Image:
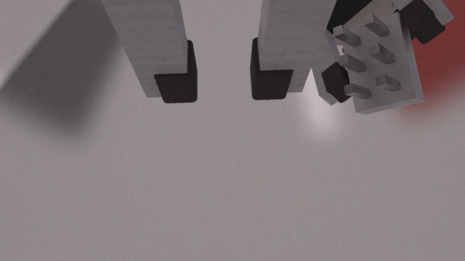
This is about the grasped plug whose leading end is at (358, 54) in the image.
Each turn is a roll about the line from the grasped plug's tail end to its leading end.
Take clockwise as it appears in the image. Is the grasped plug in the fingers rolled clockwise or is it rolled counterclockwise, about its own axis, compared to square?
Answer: clockwise

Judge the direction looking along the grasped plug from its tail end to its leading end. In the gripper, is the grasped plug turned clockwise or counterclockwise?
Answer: counterclockwise

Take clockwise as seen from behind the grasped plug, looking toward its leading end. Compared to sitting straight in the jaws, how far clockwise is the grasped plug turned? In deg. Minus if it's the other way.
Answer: -22

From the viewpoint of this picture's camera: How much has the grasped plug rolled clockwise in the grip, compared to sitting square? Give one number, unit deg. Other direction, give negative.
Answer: 22
